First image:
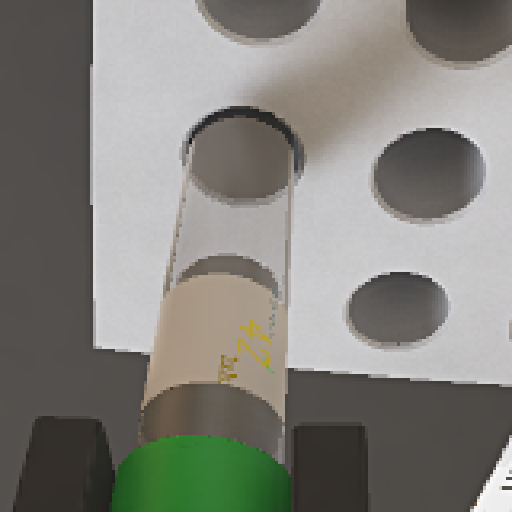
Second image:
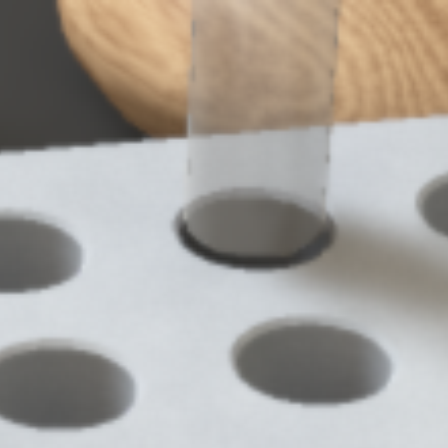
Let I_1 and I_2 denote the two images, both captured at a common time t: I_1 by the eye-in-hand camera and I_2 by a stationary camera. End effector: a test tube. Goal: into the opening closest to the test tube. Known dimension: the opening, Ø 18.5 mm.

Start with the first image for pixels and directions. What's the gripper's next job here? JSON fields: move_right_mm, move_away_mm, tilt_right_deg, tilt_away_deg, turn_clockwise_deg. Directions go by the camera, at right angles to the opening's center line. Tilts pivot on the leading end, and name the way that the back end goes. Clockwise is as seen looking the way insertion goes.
{"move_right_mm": 0.2, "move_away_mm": -0.1, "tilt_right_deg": 0, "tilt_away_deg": 0, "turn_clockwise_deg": 0}
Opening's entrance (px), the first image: [242, 157]
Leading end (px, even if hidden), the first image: [241, 158]
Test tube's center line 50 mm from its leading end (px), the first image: [215, 391]
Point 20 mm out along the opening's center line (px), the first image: [233, 237]
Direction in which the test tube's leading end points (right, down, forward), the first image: [0.00, -0.56, 0.83]
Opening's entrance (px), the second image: [254, 228]
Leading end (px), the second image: [253, 226]
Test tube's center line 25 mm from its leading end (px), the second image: [264, 38]
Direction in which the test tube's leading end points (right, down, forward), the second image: [-0.01, 0.73, 0.68]
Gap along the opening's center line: 0.2 mm
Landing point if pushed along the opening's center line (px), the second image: [253, 227]
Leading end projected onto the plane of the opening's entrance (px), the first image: [241, 158]
